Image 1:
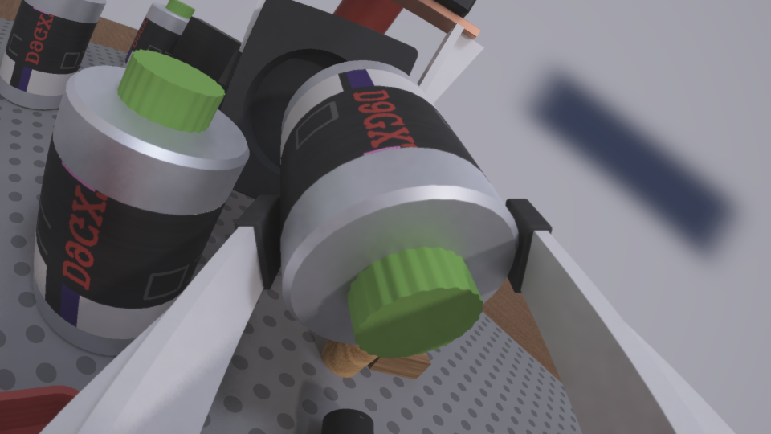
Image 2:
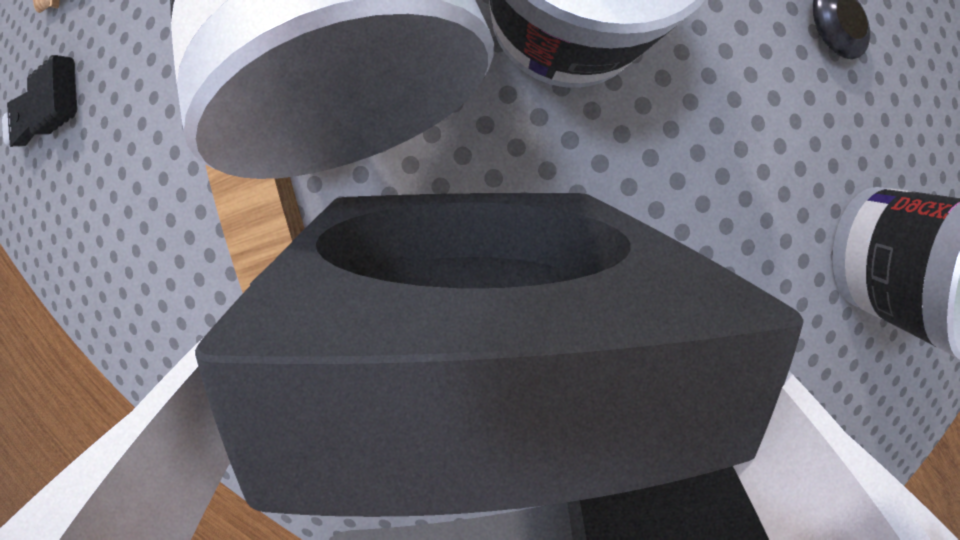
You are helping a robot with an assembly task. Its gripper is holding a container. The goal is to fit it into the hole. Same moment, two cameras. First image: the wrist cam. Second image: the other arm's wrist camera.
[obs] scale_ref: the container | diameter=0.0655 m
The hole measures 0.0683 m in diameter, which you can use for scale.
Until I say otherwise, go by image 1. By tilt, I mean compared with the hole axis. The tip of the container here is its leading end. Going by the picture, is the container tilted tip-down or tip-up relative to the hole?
tip-up

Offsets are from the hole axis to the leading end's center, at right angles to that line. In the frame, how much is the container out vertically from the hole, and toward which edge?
8.0 mm, toward the bottom edge

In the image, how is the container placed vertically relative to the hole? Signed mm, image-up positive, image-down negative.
-8.0 mm

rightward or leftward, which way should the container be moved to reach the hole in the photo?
leftward

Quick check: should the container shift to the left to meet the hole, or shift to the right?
It should shift to the left.

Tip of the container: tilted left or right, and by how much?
Left by 8°

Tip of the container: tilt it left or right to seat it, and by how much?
Right by 8°
